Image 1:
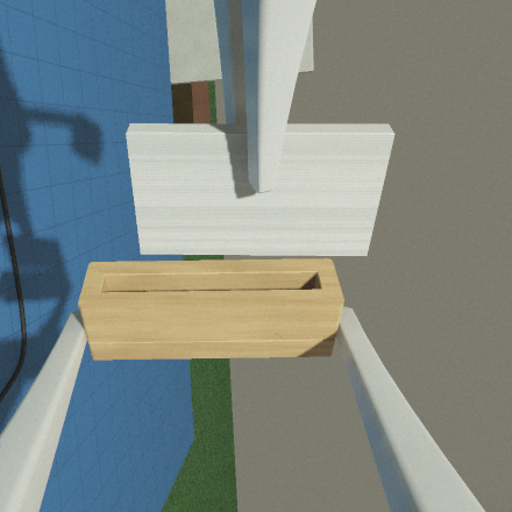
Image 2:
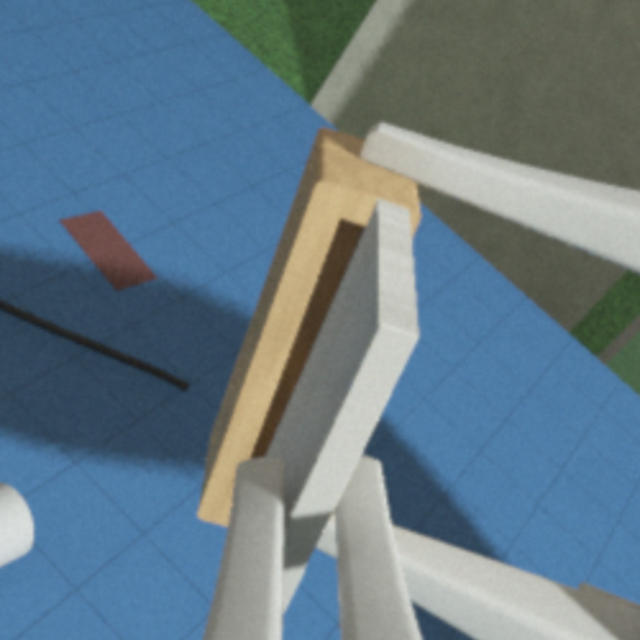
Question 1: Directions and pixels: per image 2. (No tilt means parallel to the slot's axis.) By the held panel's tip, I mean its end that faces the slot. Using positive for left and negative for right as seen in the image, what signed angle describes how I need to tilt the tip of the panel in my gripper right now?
2°

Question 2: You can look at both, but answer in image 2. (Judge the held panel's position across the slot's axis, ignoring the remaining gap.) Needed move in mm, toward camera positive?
-11 mm

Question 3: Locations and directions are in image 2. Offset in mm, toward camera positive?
11 mm

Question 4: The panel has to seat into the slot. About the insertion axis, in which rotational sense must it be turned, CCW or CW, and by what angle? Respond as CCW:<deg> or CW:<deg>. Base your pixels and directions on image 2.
CCW:2

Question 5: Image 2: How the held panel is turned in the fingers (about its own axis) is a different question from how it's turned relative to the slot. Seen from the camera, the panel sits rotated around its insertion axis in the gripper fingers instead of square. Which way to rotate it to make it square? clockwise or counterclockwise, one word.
counterclockwise

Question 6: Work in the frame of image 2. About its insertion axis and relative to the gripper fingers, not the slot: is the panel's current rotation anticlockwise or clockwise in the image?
clockwise

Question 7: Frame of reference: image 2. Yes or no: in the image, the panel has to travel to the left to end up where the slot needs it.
Yes

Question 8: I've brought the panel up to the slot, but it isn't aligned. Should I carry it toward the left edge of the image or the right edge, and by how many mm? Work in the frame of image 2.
The left edge, 3 mm
